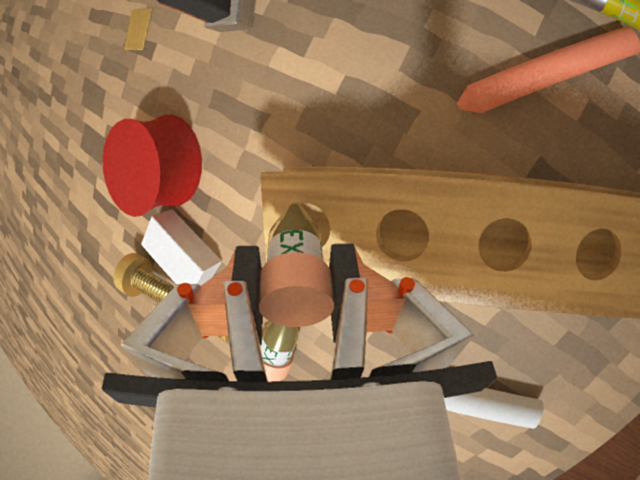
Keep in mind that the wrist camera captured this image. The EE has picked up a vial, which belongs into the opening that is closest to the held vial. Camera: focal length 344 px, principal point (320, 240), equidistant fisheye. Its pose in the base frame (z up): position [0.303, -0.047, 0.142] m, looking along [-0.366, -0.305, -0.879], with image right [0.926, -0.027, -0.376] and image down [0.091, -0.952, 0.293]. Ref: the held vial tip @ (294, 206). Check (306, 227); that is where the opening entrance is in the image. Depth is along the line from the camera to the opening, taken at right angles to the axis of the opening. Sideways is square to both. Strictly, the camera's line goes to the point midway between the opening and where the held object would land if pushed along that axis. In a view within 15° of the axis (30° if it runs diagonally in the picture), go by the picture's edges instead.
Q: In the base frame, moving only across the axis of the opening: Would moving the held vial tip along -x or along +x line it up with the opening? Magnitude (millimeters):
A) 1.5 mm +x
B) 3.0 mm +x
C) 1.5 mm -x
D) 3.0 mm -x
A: B
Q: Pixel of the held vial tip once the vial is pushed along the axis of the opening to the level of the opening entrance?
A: (299, 203)
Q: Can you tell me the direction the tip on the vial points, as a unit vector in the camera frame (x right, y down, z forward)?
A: [-0.07, -0.71, 0.70]
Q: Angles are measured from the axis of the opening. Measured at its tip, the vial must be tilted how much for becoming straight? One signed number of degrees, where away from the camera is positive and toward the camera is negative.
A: -7°
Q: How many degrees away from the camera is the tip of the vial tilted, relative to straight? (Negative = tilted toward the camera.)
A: 7°
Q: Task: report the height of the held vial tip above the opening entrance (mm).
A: 4.8
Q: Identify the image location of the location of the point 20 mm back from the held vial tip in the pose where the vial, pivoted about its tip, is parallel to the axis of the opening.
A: (269, 218)
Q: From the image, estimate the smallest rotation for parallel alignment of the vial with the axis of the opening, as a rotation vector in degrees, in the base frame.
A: [-29, -23, 0]
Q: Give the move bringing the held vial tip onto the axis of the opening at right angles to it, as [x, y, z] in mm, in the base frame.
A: [3.0, -9.9, 0.0]
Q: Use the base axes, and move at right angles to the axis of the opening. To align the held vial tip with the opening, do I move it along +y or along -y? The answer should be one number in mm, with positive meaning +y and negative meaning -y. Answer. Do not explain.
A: -9.9
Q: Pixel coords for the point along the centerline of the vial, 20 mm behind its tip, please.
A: (294, 242)
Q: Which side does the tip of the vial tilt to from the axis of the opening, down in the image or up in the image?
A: Up
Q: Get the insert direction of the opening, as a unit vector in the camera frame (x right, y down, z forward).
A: [0.38, -0.29, 0.88]
